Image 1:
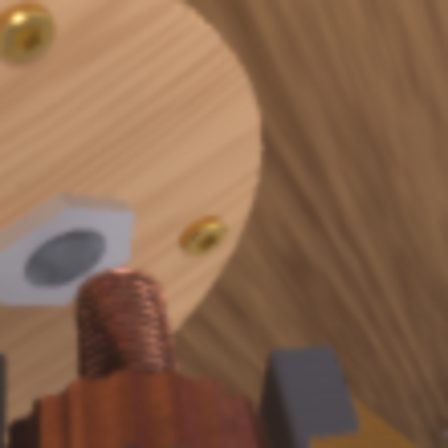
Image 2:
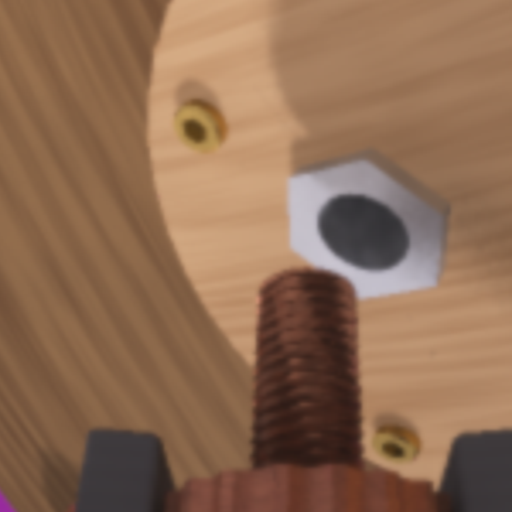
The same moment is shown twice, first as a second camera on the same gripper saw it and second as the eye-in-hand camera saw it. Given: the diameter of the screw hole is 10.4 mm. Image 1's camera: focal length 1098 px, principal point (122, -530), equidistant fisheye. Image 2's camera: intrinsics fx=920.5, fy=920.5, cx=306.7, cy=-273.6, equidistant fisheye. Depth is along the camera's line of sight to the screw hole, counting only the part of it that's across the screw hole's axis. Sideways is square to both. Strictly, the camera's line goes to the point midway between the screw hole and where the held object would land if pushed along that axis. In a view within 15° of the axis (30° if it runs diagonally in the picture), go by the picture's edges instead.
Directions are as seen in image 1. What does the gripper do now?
Tilt the grasped screw's rear end 17.7° right and 22.3° away from the camera, pivoting on its leading end. Shift the grasped screw 2.7 mm left and 1.1 mm away from the camera. Then guide it straight in.
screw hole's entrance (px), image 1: (65, 259)
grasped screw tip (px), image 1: (120, 297)
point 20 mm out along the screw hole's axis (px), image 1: (150, 383)
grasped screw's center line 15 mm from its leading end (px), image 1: (129, 386)
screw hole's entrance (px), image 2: (362, 233)
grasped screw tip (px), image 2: (307, 292)
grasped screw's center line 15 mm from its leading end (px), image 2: (307, 420)
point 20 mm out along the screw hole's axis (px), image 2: (276, 353)
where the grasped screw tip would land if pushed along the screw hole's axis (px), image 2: (343, 242)
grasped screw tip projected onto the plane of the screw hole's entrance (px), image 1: (83, 244)
